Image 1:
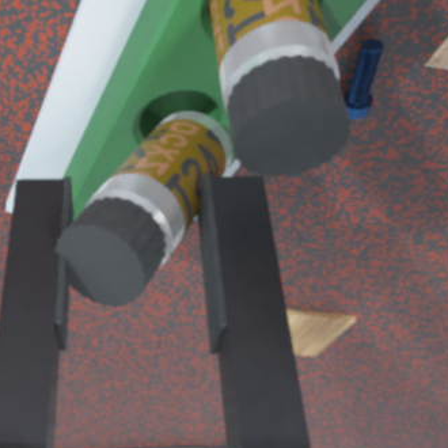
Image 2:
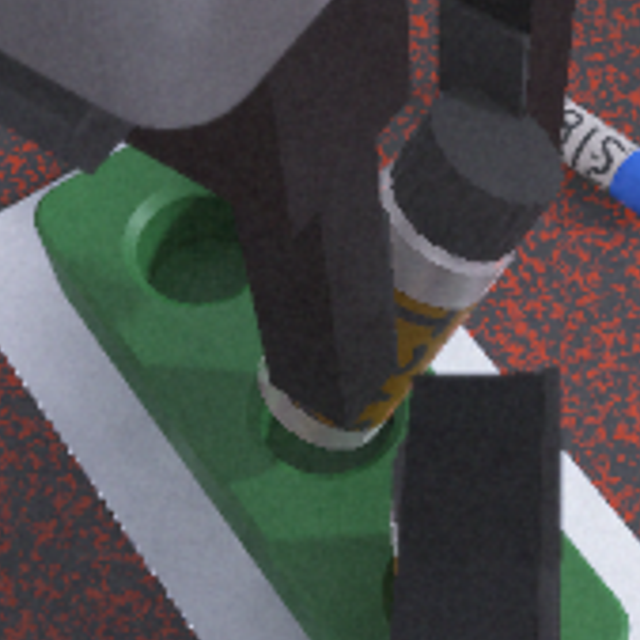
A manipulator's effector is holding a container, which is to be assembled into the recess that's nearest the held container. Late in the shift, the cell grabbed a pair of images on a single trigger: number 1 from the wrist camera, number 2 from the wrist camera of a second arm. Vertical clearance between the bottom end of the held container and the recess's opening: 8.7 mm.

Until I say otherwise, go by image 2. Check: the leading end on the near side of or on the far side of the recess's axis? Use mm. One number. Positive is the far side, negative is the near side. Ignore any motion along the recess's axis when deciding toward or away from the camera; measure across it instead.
-3.0
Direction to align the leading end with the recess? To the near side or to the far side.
Far side
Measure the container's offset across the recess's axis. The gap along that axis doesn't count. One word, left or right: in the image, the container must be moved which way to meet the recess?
right
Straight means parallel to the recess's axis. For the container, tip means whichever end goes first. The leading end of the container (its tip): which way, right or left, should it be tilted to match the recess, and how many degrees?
Right, 30°
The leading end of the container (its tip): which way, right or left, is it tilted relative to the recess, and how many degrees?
Left, 30°
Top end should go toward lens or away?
toward
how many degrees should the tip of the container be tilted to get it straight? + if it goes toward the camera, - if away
-7°
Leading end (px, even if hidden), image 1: [193, 146]
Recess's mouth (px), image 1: [180, 127]
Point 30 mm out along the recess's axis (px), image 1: [186, 208]
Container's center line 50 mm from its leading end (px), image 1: [118, 242]
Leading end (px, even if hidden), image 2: [316, 399]
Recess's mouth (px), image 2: [325, 407]
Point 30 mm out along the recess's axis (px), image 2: [311, 314]
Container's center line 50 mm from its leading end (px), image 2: [462, 194]
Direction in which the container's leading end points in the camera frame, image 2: [-0.45, 0.49, 0.74]
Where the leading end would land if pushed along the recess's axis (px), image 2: [320, 424]
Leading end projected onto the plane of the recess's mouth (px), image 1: [191, 124]
